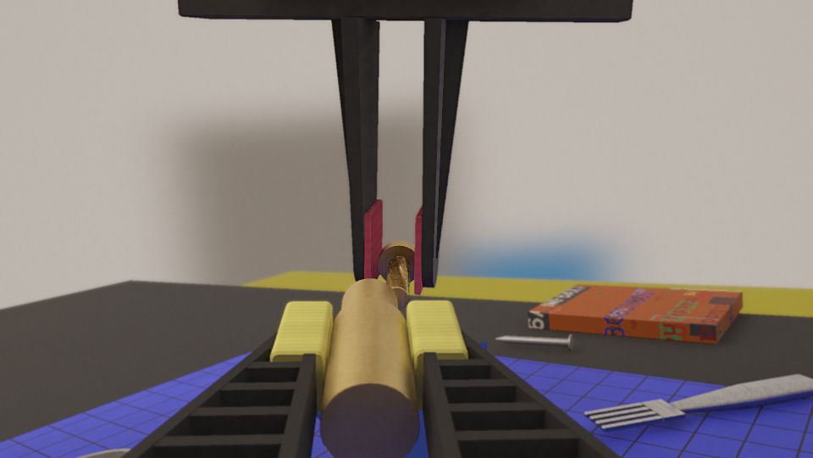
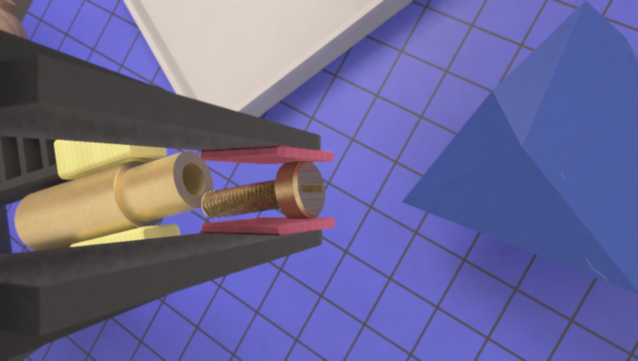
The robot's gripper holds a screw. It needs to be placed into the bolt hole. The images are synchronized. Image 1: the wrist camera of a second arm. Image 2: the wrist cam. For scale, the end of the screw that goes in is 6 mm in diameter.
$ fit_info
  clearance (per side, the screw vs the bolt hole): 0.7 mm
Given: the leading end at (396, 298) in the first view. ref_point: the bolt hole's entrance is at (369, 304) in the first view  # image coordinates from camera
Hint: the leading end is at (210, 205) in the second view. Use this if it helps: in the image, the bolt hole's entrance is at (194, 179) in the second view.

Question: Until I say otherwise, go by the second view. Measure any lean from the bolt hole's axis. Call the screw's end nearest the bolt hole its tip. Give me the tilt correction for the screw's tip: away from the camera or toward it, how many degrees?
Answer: Toward the camera, 3.4°
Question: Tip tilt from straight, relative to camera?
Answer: 3.4° away from the camera.
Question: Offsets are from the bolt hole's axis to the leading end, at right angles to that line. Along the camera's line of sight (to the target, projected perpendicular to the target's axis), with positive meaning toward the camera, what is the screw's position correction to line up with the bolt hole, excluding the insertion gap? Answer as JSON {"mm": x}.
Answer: {"mm": -1.2}
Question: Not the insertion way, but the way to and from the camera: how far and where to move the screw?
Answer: 1.2 mm farther from the camera
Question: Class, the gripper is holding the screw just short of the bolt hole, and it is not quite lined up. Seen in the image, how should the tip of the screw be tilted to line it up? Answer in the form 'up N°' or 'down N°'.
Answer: down 3.6°
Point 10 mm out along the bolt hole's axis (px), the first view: (369, 289)
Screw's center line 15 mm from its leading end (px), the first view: (398, 274)
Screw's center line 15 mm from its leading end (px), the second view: (267, 195)
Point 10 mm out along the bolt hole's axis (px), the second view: (230, 169)
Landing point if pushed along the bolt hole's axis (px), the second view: (198, 208)
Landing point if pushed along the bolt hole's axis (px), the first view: (397, 303)
